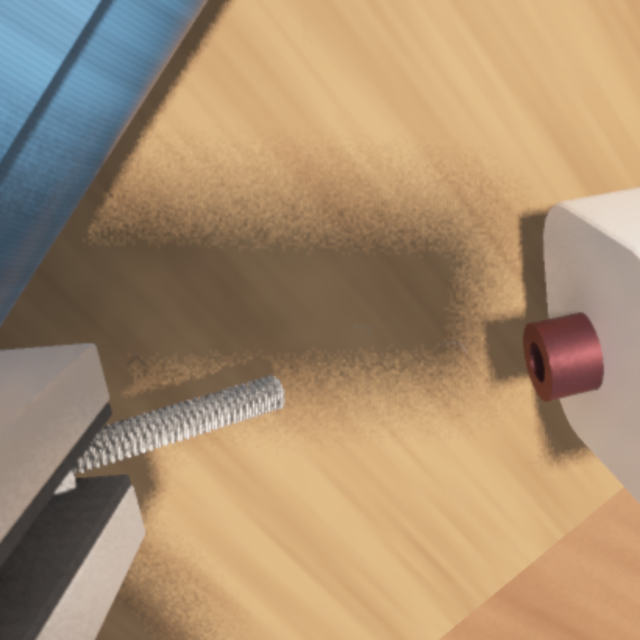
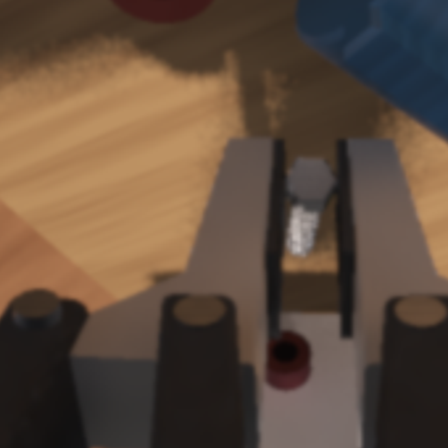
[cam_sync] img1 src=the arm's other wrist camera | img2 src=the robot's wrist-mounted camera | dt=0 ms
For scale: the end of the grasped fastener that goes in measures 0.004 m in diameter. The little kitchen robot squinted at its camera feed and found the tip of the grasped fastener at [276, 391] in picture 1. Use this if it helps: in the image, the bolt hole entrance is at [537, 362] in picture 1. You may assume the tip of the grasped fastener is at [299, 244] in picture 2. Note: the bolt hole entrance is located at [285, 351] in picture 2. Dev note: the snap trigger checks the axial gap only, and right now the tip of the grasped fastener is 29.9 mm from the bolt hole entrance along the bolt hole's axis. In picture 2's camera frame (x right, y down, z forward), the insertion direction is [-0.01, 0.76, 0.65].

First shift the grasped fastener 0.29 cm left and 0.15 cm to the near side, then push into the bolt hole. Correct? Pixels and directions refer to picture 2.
Not yet. Tilt the grasped fastener's tail end 3 degrees left and 20 degrees to the far side, pivoting on its leading end. Then make that move, and push it straight in.
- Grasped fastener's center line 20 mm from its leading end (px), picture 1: [95, 448]
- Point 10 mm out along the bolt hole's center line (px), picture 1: [456, 381]
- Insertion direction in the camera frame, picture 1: [0.94, -0.21, 0.27]
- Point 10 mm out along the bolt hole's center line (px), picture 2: [284, 322]
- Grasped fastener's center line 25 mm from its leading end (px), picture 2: [310, 185]
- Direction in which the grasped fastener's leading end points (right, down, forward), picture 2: [-0.08, 0.50, 0.86]
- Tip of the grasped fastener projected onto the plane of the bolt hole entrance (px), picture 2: [301, 344]
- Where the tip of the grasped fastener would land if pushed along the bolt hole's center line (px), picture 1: [530, 335]

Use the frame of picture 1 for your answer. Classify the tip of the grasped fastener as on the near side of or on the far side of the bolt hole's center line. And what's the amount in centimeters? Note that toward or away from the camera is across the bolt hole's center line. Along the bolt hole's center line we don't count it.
Far side, 0.02 cm
